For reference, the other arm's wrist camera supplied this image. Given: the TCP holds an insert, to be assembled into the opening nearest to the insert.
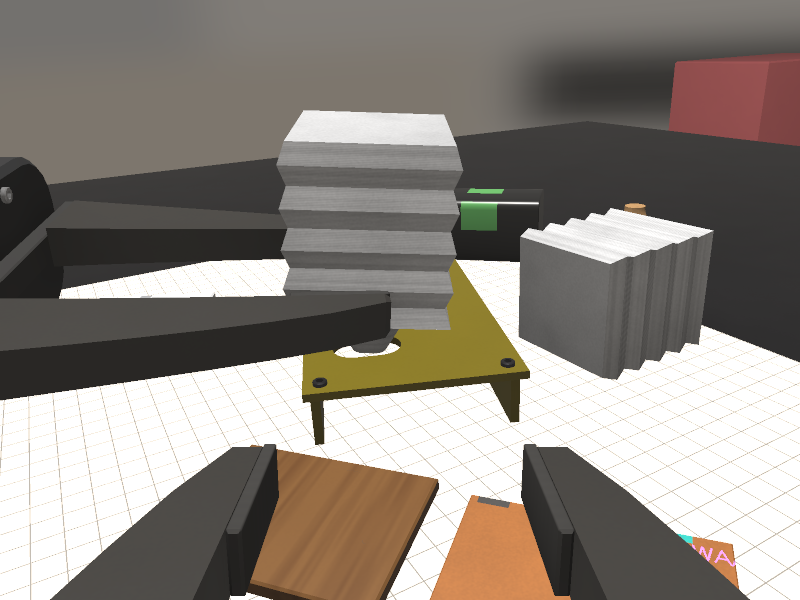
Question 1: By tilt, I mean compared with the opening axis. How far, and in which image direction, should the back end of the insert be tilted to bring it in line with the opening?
5° to the left

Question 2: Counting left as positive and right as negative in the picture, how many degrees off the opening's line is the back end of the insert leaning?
-5°

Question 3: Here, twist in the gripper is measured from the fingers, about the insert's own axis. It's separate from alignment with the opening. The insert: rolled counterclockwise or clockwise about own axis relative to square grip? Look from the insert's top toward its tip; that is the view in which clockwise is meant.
clockwise

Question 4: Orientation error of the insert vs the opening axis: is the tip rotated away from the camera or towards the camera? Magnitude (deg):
5 degrees away

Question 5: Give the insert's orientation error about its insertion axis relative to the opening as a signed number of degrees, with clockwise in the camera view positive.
6°

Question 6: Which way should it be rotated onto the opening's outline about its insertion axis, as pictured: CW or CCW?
CCW

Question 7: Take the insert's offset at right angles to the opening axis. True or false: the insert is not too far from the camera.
True

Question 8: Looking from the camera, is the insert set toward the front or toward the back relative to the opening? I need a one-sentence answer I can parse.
It is set toward the front.
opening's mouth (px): (366, 346)
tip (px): (369, 347)
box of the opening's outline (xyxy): [332, 335, 401, 357]
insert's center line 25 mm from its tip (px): (370, 279)
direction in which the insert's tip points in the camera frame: [-0.03, 0.90, 0.44]
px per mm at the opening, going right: 2.9
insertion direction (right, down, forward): [0.05, 0.93, 0.37]
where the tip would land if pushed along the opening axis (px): (369, 353)
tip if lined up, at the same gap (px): (366, 340)
